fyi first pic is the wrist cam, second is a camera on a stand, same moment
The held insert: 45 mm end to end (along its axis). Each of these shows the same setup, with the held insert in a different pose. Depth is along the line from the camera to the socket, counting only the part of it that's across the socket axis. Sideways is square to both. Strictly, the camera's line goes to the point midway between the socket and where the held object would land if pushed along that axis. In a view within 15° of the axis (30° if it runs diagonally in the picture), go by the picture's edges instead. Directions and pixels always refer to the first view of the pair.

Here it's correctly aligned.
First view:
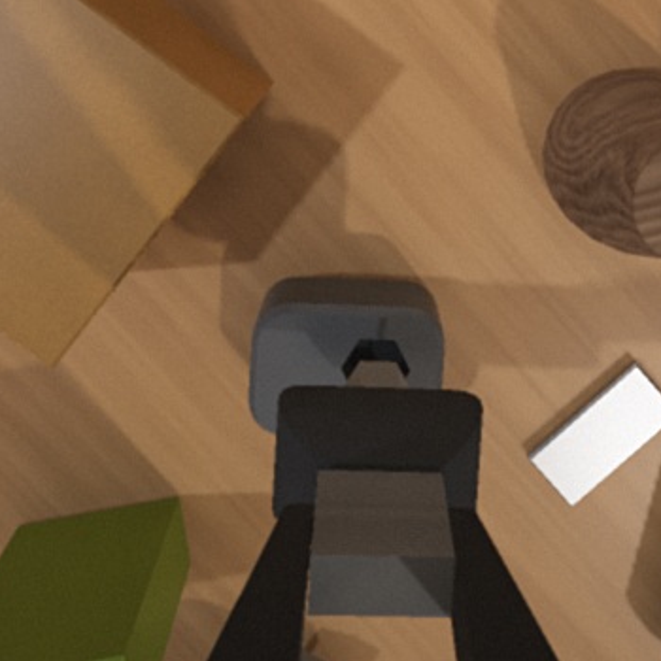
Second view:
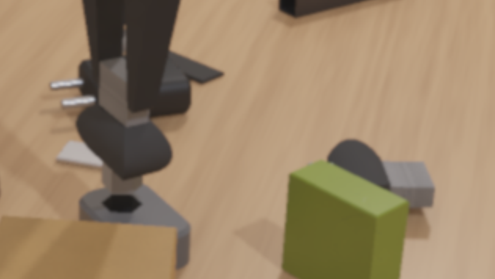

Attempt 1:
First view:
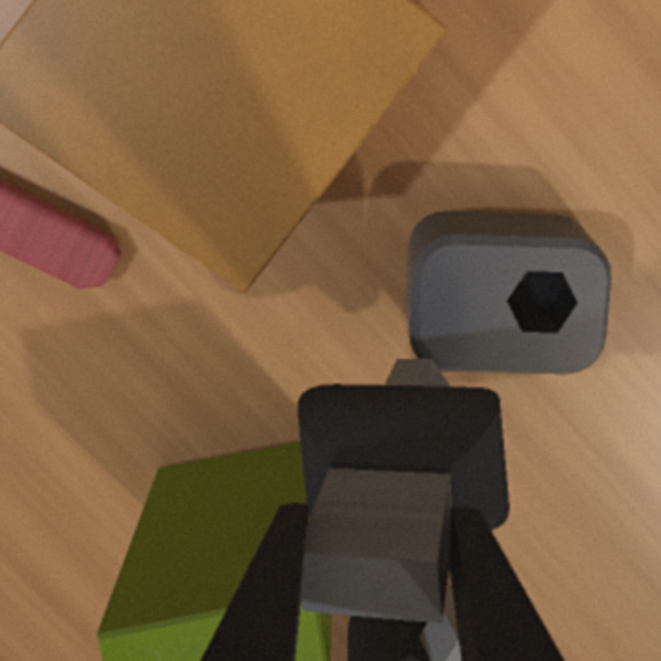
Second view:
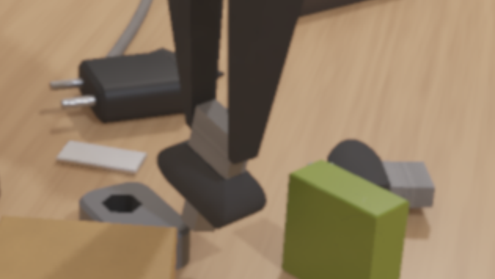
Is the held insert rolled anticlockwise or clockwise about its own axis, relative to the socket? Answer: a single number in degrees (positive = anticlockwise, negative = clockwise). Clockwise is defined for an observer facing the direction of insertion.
9
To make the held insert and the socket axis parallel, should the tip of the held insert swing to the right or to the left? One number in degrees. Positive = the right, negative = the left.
-14
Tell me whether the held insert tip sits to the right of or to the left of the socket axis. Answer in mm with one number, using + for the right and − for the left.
-29.6
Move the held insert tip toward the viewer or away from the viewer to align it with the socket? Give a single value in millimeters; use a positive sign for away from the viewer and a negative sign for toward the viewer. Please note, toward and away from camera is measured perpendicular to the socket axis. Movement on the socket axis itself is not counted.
-7.5
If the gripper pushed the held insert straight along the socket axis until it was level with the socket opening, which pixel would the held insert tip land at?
(417, 382)

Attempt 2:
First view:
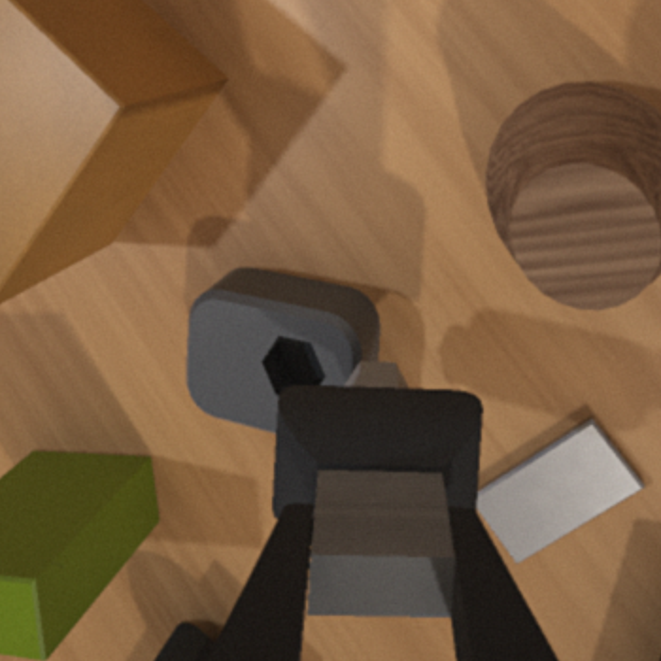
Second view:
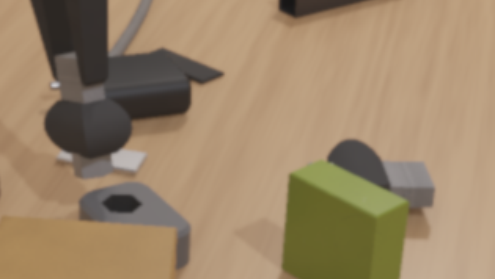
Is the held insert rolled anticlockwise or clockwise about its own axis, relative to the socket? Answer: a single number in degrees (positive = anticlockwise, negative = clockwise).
0
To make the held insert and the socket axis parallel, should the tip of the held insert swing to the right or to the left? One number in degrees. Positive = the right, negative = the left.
16
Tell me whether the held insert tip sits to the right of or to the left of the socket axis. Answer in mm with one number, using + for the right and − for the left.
16.6
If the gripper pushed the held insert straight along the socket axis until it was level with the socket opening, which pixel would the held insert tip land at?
(379, 384)

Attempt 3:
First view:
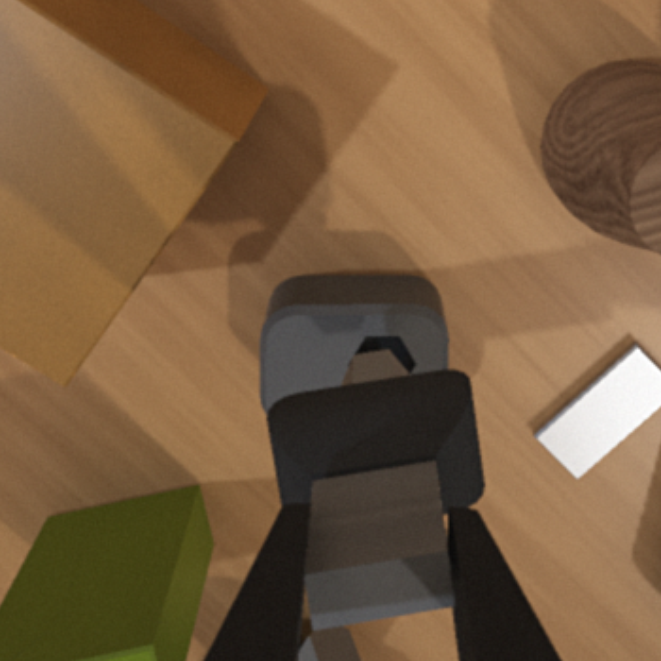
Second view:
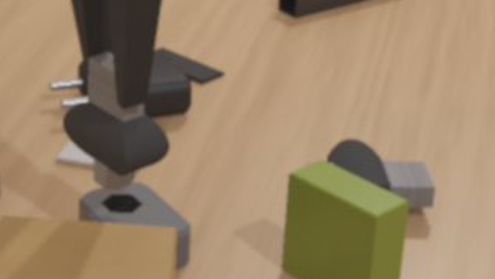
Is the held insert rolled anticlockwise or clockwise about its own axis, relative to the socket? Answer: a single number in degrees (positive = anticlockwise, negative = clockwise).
9
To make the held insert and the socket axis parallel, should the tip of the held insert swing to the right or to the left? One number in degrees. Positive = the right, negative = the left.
0
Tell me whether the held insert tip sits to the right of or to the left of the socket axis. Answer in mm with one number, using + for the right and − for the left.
-1.5
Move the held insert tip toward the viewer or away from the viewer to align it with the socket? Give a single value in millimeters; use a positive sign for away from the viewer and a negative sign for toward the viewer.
4.2
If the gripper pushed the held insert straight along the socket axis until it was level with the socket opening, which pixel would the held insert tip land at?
(374, 346)
